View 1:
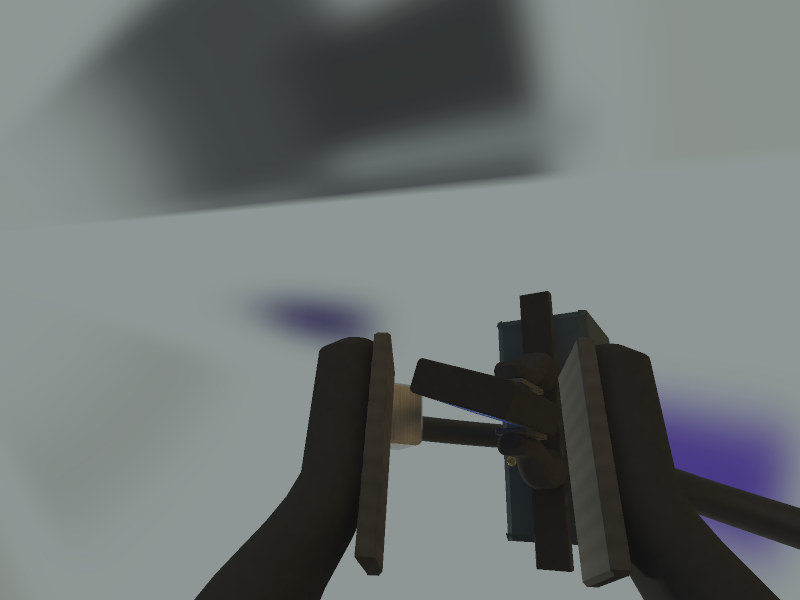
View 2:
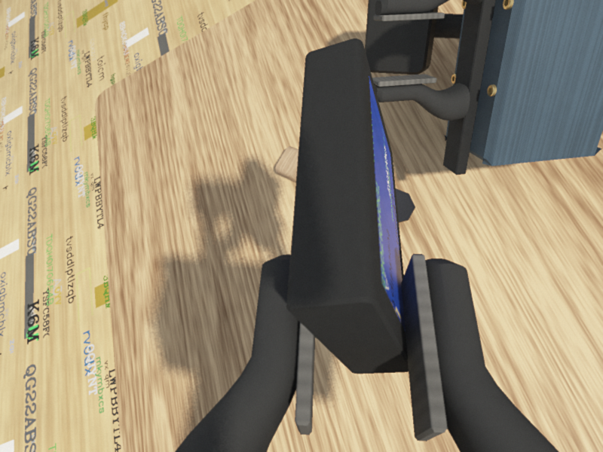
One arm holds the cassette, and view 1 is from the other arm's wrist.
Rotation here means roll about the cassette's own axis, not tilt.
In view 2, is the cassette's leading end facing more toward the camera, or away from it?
Away
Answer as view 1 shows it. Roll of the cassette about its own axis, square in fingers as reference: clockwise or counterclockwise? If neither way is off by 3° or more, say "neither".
Clockwise
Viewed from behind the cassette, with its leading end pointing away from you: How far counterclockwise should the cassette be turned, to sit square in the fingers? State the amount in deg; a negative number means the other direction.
-18
